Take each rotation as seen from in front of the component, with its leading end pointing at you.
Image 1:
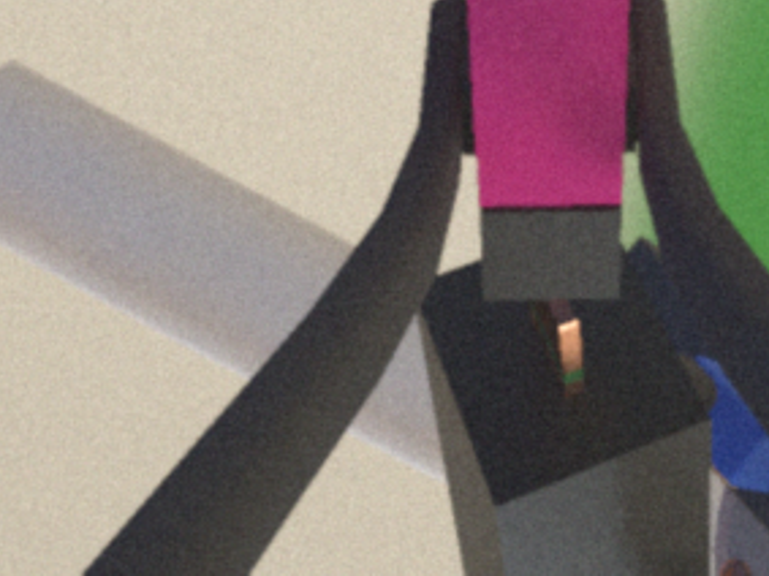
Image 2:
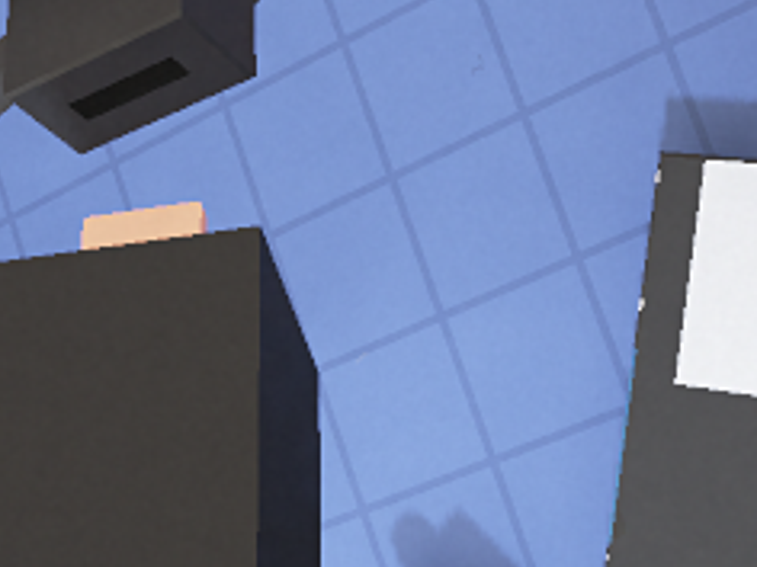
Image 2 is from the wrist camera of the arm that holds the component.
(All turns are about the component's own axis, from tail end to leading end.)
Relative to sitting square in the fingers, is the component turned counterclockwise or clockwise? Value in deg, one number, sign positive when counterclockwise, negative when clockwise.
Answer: -17

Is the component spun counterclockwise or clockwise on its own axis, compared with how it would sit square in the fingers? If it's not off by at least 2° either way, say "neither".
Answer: Clockwise
